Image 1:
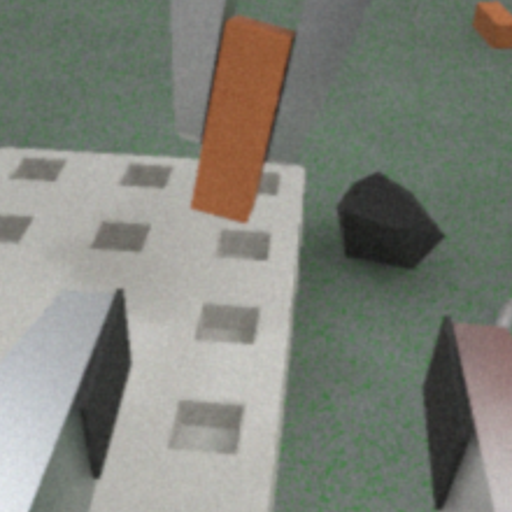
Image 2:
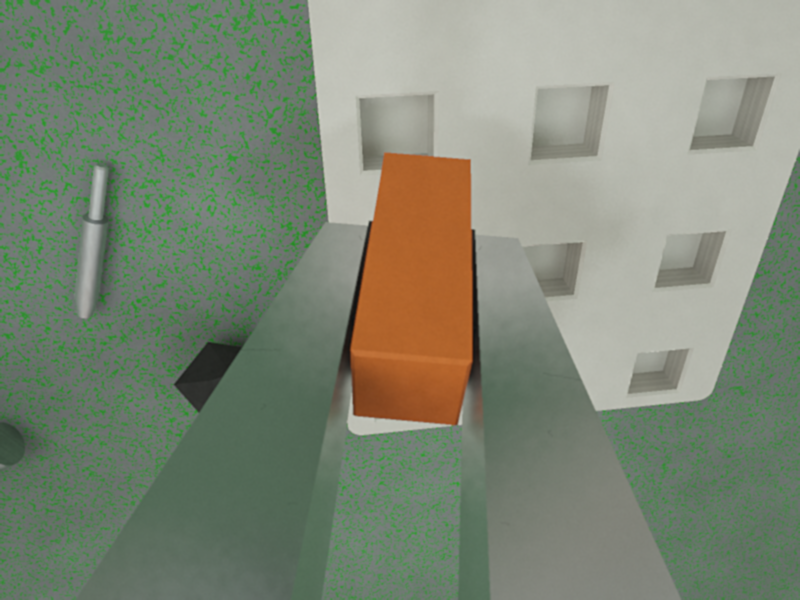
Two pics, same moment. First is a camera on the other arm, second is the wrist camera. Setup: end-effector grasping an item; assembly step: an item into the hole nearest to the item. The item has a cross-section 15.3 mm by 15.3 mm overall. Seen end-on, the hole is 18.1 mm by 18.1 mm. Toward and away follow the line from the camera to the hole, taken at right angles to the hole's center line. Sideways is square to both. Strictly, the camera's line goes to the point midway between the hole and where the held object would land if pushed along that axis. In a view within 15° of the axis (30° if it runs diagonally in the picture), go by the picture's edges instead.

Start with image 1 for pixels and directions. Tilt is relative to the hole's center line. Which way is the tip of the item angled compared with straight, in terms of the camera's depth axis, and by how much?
Toward the camera, 11.8°

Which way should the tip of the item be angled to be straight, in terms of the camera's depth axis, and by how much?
Away from the camera, 11.8°

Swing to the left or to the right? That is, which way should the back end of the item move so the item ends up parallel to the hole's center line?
left

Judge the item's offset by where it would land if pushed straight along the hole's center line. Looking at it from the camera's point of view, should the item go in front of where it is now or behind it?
behind

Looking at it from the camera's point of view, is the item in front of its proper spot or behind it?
front

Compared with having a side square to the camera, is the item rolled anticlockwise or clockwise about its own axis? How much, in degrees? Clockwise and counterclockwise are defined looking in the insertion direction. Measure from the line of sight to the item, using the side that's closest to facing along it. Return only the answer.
5.7° clockwise

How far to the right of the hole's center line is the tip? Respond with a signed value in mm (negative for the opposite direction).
-0.5
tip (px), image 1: [223, 208]
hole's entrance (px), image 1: [227, 321]
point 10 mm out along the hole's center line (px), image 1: [226, 295]
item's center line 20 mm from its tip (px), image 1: [239, 133]
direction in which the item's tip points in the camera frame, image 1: [-0.23, 0.82, 0.52]
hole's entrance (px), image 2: [398, 134]
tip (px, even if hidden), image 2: [424, 189]
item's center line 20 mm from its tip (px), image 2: [418, 263]
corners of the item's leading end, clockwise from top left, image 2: [387, 153], [467, 159], [458, 222], [385, 216]
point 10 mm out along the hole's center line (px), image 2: [403, 148]
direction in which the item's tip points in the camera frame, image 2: [0.08, -0.73, 0.68]
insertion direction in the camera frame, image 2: [-0.12, -0.55, 0.83]
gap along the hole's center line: 40.9 mm
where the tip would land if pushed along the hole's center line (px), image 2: [398, 122]
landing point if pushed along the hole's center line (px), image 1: [225, 327]

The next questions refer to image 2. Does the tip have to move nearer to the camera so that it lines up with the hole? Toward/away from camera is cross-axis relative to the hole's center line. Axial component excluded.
no
